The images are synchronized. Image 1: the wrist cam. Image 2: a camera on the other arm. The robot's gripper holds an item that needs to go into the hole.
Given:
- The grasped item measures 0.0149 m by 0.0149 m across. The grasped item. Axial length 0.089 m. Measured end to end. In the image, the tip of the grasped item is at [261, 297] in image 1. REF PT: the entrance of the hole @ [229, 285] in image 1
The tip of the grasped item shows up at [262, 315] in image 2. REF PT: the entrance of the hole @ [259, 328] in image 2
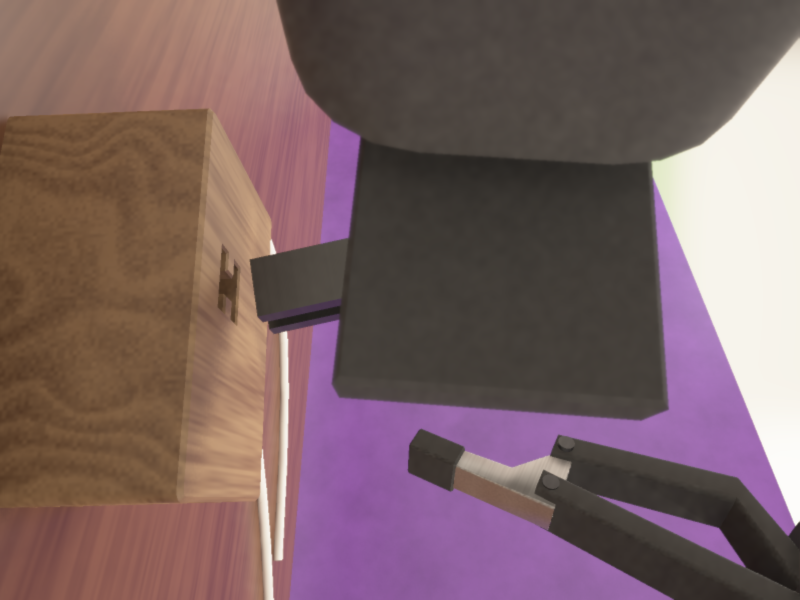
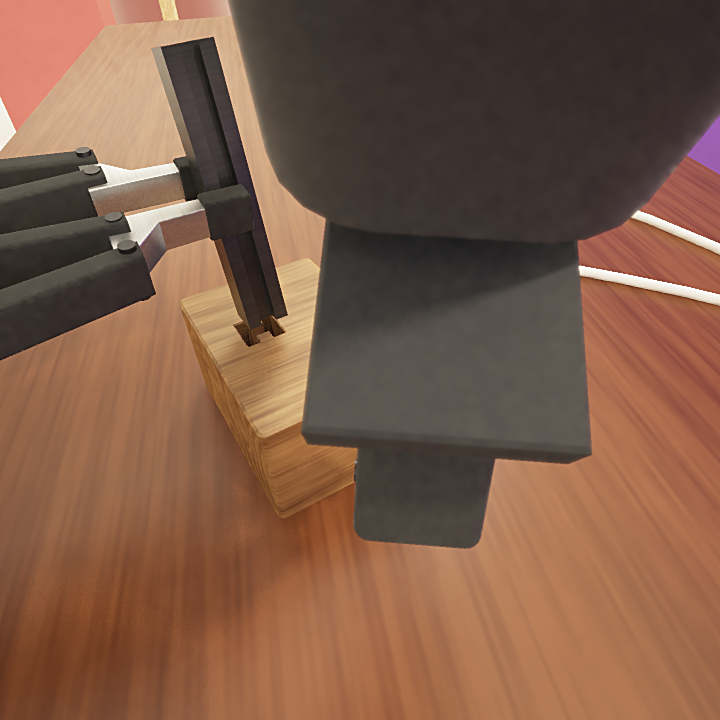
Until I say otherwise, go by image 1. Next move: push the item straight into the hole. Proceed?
Not yet. Tilt the item's back end 10° toward the bottom of the picture, pivoting on its leading end. Shift the item 3.2 mm toward the top of the picture. Then guide it straight in.
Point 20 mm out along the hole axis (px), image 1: [310, 283]
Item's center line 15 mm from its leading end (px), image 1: [321, 284]
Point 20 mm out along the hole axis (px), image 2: [250, 285]
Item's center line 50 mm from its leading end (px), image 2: [222, 181]
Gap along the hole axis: 7.8 mm
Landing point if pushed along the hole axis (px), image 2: [265, 331]
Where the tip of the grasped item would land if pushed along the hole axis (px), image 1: [230, 299]
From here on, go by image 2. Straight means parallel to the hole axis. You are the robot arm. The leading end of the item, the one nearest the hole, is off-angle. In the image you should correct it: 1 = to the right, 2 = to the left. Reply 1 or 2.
2
